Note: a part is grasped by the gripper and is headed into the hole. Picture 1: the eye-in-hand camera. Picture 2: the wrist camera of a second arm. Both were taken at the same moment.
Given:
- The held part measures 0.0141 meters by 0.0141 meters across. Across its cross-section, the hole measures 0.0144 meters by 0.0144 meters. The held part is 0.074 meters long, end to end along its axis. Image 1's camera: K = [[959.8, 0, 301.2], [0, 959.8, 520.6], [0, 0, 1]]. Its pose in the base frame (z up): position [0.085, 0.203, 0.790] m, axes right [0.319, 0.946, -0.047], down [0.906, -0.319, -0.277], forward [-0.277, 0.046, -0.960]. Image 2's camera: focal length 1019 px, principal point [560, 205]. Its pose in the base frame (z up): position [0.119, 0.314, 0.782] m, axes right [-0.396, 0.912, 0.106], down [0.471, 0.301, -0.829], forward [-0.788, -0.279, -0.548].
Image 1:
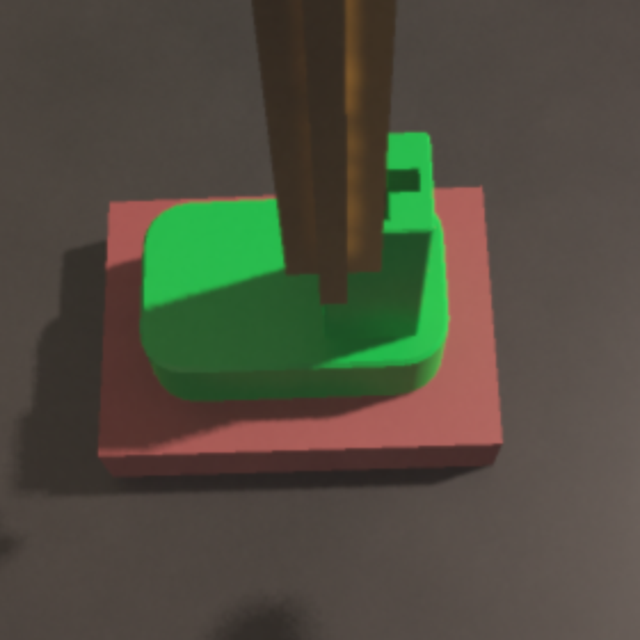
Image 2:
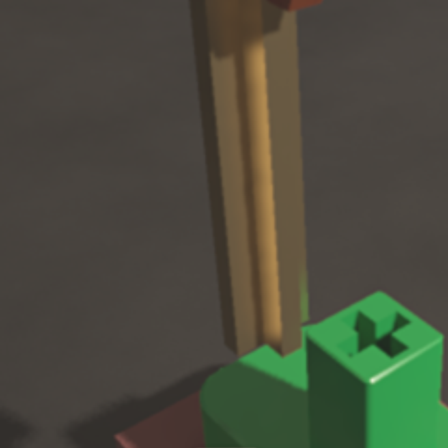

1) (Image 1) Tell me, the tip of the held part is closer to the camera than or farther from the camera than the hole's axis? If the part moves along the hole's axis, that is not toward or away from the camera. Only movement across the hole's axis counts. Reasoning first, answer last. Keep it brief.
Image 1: tip at [332, 263], hole at [374, 181]
Image 2: tip at [267, 334], hole at [374, 333]
Let g be the gap along the axis, d the offset away from image 1's camera, and s the offset to the right in image 1
s ≈ -6.3 mm
In image 1 it looks -11.6 mm out along the axis: 0.58 g + 0.81 d + 0.03 s = -11.6
In image 2 it looks -18.0 mm across the axis (right is positive): 0.79 d + 0.62 s = -18.0
Solving: g = 5.2 mm, d = -17.8 mm
=> closer
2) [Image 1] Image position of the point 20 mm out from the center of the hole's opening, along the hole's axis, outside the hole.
[378, 93]
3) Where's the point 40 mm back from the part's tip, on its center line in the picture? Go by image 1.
[326, 67]
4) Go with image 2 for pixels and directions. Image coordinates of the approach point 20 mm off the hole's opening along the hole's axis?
[375, 244]
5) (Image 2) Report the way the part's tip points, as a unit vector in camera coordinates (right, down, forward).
[-0.10, 0.83, 0.55]
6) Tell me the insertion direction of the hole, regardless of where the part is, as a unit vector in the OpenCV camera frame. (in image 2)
[-0.11, 0.83, 0.55]
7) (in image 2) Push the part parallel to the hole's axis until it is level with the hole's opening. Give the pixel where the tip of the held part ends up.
[269, 358]
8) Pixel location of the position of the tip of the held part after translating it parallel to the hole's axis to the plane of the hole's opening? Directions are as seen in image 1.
[333, 282]
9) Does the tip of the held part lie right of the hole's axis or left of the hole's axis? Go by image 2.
left
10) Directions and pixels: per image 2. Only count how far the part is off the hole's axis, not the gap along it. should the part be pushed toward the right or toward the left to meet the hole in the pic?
toward the right
